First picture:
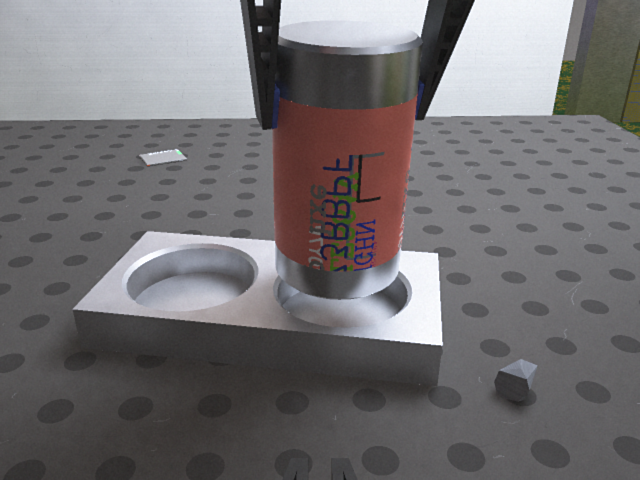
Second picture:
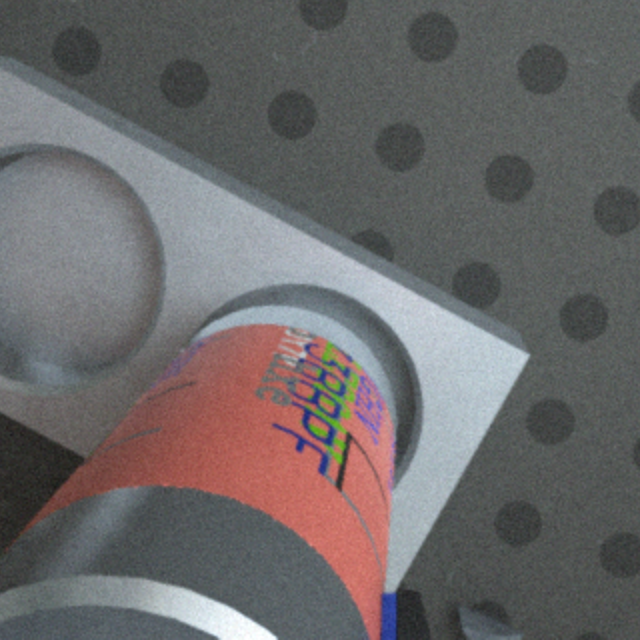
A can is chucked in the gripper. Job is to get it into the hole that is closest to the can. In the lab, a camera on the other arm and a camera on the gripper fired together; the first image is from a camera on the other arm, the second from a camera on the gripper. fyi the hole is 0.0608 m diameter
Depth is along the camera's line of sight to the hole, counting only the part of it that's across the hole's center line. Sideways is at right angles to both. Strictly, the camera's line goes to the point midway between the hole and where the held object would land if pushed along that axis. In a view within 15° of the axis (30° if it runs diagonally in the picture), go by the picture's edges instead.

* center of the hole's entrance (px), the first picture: x=342, y=286
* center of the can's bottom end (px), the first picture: x=336, y=266
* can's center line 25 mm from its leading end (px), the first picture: x=338, y=218
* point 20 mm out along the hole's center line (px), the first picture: x=343, y=248
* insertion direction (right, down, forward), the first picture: [0.00, 0.89, 0.45]
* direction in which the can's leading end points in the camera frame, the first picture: [-0.02, 0.87, 0.50]
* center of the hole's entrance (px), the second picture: x=295, y=409
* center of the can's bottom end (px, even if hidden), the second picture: x=279, y=417
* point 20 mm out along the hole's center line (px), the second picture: x=281, y=442
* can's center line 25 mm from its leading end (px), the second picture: x=257, y=469
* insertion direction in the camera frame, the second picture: [0.03, -0.07, 1.00]
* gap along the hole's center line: 10.4 mm
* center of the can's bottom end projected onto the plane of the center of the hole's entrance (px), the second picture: x=286, y=401
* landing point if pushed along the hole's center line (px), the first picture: x=336, y=285
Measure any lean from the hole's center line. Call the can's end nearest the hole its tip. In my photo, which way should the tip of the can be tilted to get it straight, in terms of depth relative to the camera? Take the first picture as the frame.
Toward the camera
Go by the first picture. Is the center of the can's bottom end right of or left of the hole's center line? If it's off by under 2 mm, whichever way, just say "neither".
left
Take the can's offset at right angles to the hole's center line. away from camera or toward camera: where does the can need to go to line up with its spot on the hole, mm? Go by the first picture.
toward camera, 1.0 mm
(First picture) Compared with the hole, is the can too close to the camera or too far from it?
Too far
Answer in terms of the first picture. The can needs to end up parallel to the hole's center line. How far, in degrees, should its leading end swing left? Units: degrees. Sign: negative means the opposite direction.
-1
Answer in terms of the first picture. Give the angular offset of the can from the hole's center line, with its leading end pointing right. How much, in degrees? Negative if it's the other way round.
-1
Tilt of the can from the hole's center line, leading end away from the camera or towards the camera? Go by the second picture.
towards
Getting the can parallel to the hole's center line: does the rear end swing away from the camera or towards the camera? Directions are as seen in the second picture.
towards
